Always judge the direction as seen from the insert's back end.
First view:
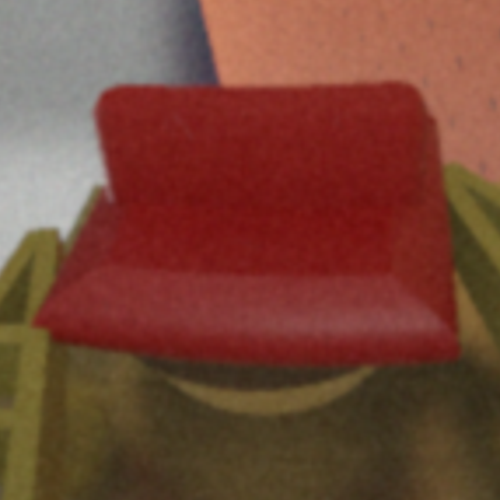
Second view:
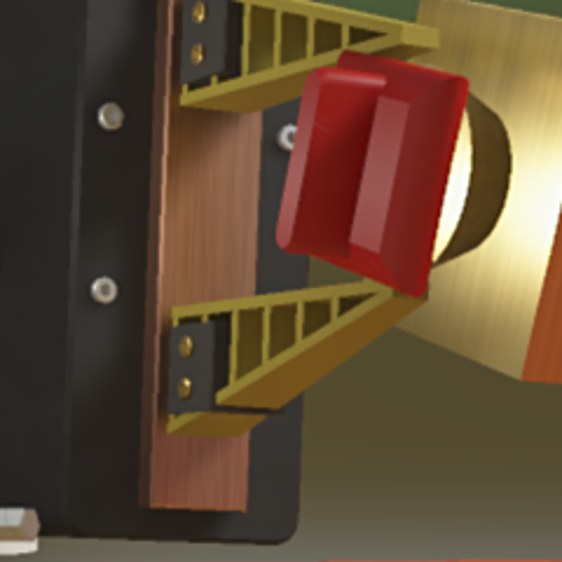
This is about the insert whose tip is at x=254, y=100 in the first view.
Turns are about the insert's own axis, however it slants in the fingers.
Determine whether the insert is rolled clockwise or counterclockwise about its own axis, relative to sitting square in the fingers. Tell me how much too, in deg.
Counterclockwise, 17°
